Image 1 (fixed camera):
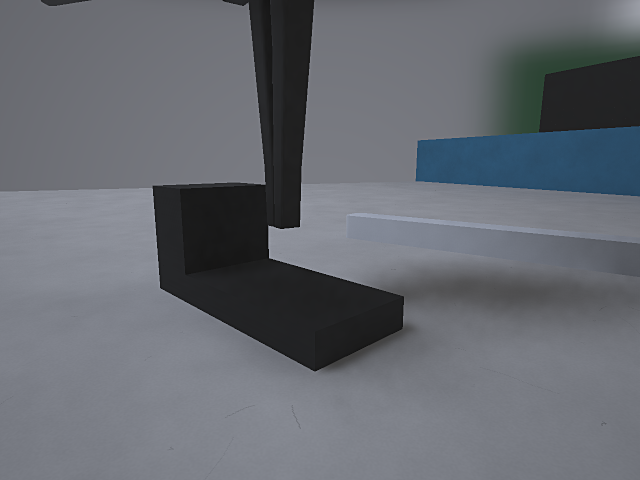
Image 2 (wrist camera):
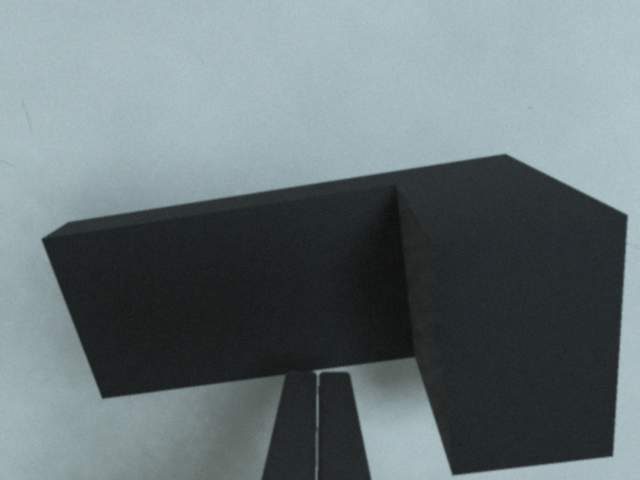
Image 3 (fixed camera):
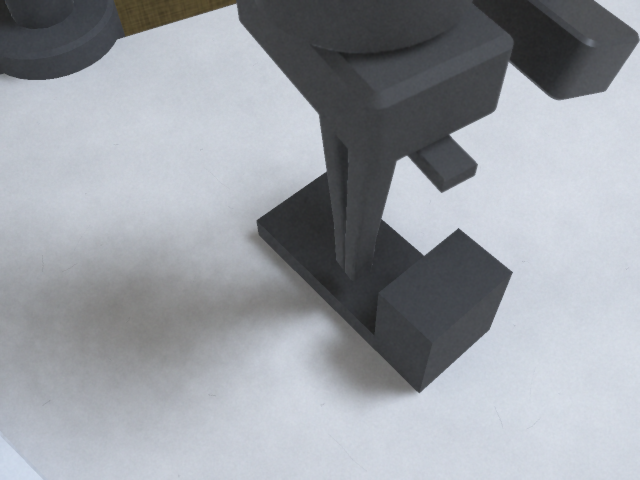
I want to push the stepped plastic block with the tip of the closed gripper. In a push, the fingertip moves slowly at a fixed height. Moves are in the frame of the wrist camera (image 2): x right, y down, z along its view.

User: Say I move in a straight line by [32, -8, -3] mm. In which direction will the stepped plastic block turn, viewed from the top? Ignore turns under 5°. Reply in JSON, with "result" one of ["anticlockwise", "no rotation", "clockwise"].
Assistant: {"result": "anticlockwise"}

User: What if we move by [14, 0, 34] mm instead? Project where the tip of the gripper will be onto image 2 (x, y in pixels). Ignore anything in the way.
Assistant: [366, 355]

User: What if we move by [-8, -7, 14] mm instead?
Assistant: [287, 347]

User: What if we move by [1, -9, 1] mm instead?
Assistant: [321, 350]
